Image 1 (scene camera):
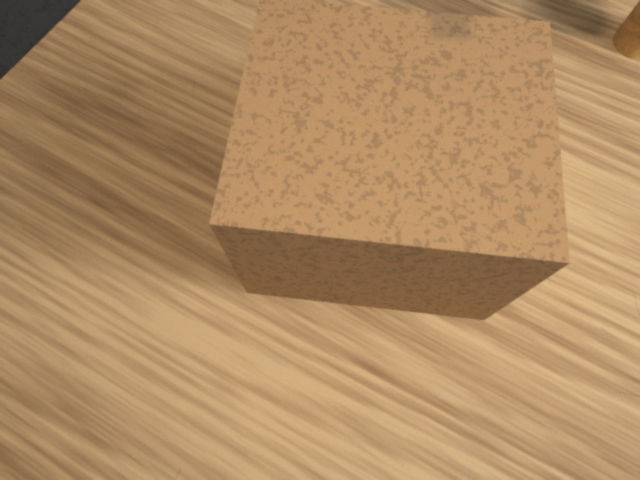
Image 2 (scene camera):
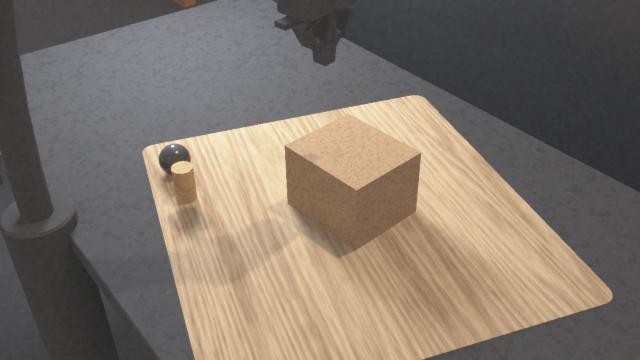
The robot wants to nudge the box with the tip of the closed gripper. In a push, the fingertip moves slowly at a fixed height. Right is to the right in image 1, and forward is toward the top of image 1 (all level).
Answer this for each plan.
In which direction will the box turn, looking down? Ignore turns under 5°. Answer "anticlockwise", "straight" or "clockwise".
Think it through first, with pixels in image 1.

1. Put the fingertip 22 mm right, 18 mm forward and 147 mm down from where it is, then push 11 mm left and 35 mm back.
Center of mass: [381, 172]
Path: [431, 7] to [412, 68]
Looking along the push, its line passes 1 mm left of the center of mass.
That leaves almost no lever to turn it.
Answer: straight
